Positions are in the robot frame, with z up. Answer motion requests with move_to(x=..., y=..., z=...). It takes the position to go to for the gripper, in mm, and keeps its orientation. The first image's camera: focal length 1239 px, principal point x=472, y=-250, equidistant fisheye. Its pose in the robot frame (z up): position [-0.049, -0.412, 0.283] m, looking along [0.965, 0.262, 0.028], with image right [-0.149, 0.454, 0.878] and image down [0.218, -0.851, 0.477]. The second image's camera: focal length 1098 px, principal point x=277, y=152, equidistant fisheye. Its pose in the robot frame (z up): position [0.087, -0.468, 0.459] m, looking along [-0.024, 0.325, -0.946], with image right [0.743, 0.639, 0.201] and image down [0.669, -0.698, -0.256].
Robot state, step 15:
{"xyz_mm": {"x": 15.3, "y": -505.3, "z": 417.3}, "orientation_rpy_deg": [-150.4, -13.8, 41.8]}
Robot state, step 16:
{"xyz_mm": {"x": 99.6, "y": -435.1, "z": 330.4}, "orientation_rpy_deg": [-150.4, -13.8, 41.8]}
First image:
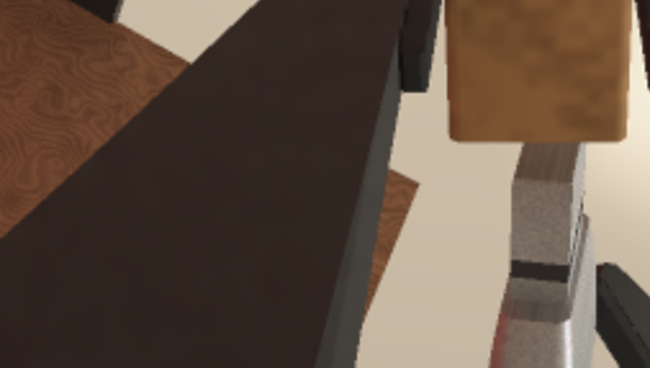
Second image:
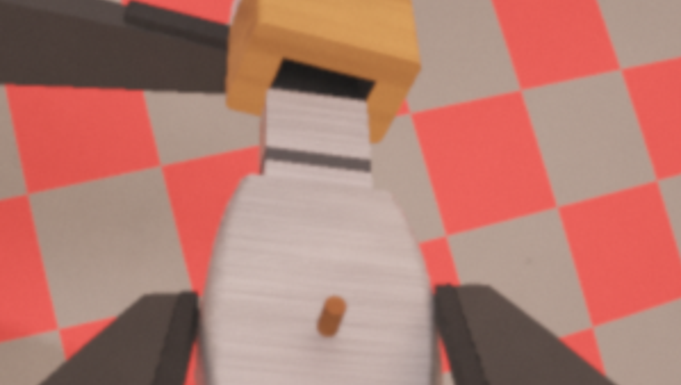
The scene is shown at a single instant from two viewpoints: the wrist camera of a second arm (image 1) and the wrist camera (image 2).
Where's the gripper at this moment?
{"x": 99.6, "y": -435.1, "z": 330.4}

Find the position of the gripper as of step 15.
{"x": 15.3, "y": -505.3, "z": 417.3}

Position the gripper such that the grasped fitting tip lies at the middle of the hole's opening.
move_to(x=98.1, y=-429.1, z=325.3)

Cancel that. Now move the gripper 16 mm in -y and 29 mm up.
move_to(x=99.6, y=-451.1, z=359.4)
